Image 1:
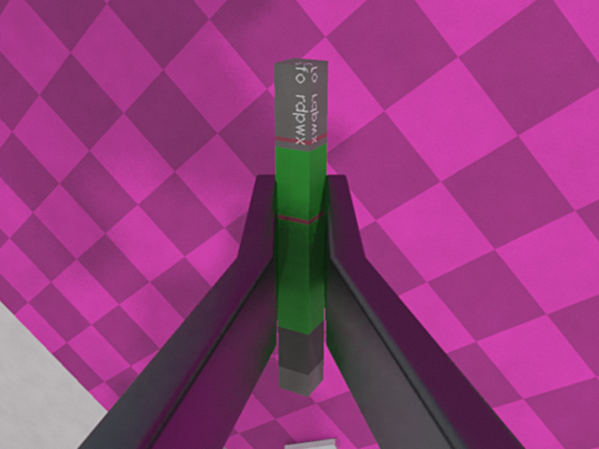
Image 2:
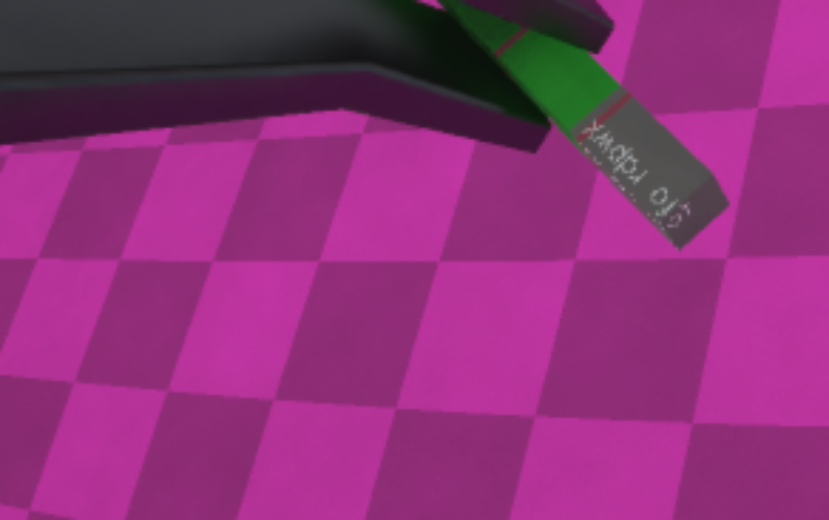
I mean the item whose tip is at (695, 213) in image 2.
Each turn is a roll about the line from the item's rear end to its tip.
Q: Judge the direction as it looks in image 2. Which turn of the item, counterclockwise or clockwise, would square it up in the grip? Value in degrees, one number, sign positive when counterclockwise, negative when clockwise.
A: +28
